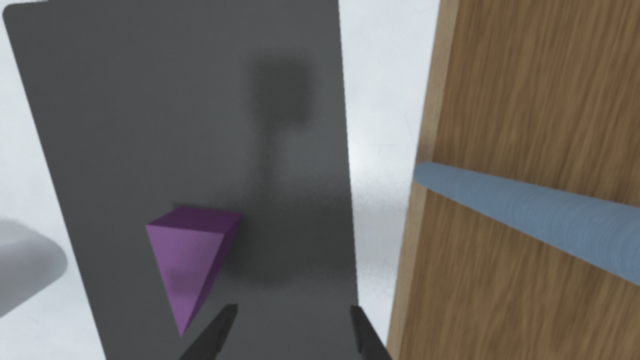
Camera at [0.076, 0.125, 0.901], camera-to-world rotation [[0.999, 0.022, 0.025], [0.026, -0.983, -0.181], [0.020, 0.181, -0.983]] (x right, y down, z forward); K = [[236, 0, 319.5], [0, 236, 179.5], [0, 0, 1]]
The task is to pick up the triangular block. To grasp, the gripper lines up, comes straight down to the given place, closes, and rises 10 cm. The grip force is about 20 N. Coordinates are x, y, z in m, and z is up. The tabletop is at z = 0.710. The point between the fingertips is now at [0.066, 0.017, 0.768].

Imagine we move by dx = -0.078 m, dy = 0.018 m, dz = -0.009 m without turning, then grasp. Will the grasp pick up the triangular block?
No.

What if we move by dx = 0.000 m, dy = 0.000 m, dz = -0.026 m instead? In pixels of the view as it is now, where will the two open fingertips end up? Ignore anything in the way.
[249, 282] and [345, 284]

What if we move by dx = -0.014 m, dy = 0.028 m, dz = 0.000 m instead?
[212, 266] and [329, 268]

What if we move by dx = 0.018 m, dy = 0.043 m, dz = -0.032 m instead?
[274, 224] and [371, 226]
